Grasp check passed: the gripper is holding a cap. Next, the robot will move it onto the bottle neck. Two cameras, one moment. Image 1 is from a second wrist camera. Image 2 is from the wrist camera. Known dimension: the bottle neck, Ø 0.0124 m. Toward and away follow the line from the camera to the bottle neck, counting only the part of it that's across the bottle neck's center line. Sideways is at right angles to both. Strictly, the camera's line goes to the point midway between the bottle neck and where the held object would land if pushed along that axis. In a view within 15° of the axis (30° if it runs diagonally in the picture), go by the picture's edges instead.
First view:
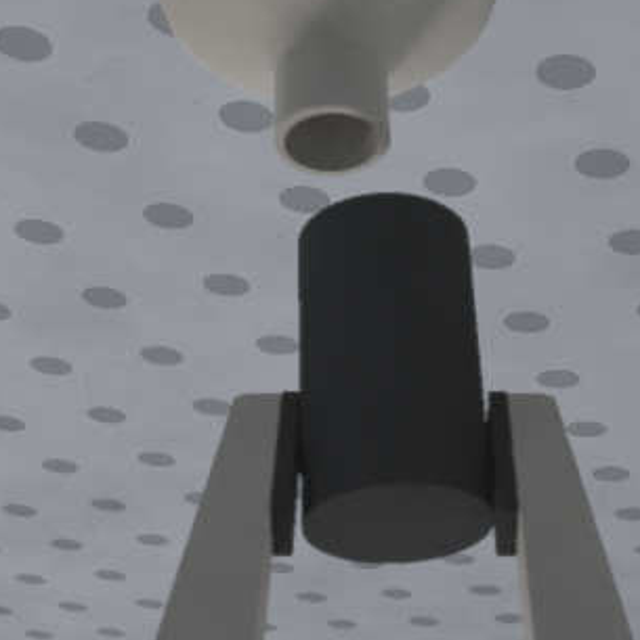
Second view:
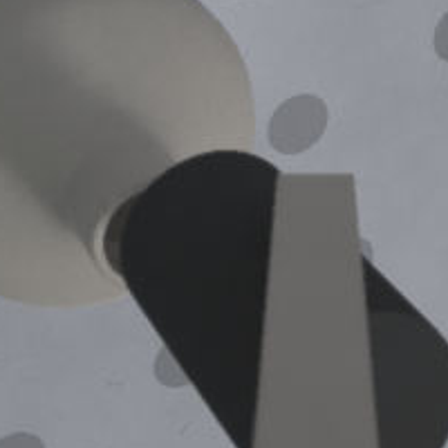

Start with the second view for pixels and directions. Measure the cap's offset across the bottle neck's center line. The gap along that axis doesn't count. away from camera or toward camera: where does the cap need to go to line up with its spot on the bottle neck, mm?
away from camera, 3.4 mm
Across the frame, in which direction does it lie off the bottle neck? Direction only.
right
